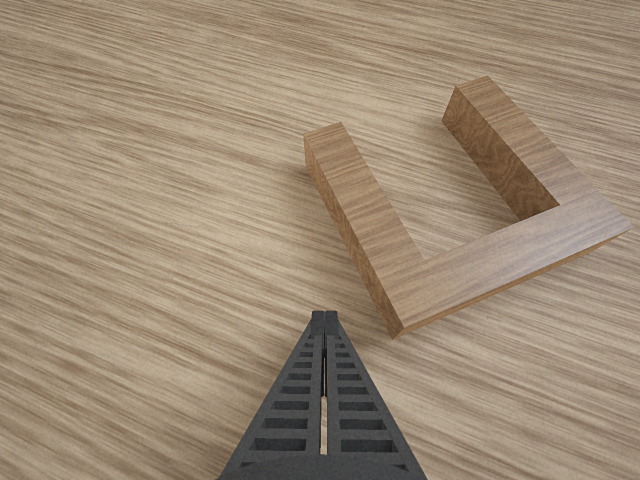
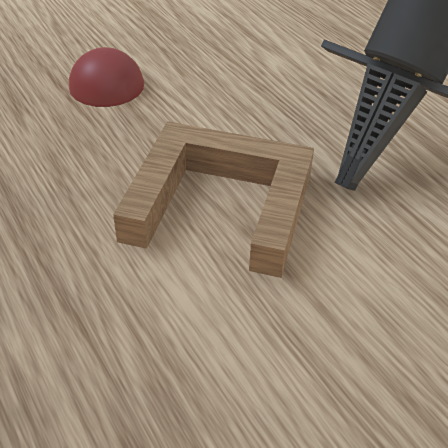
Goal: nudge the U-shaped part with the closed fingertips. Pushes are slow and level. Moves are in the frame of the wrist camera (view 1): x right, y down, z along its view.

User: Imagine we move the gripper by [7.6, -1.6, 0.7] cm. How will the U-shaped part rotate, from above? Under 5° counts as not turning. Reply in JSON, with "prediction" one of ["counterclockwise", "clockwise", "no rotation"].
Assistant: {"prediction": "counterclockwise"}
